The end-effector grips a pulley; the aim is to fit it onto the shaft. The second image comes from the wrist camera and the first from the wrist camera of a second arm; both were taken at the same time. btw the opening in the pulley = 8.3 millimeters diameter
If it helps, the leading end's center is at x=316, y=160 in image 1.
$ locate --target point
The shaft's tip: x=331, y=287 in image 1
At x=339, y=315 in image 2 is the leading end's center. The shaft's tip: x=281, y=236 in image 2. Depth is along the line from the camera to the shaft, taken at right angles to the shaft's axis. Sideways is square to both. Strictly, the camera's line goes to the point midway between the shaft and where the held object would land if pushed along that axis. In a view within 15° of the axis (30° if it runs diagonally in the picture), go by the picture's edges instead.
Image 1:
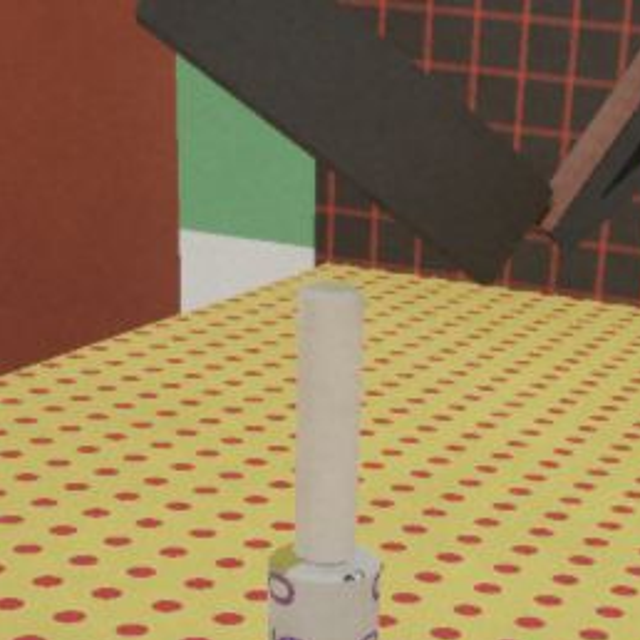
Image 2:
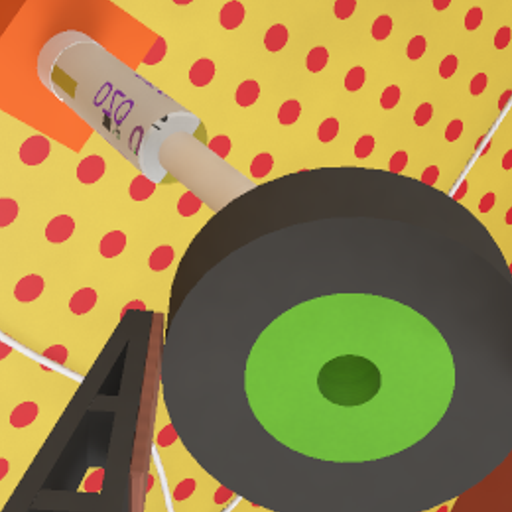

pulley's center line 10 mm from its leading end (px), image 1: x=365, y=84
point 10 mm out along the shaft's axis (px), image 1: x=333, y=196
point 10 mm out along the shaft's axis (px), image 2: x=322, y=269
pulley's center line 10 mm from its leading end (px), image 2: x=346, y=363
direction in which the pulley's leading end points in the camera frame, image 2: [0.04, -0.34, 0.94]
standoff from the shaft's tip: 13.1 mm
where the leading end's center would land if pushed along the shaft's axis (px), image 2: x=286, y=269
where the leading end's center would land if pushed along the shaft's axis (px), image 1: x=314, y=276
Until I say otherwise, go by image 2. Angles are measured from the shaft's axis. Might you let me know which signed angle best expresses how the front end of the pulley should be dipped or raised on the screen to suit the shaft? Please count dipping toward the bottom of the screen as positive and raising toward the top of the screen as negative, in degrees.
+24°
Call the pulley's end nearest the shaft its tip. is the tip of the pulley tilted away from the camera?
yes
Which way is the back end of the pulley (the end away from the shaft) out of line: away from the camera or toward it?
Toward it
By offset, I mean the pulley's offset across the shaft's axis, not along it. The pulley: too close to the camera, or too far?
Too far
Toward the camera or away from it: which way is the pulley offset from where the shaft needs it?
Away
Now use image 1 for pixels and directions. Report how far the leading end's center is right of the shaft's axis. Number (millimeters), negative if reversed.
-2.0
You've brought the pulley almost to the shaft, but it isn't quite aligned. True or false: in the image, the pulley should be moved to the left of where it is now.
False
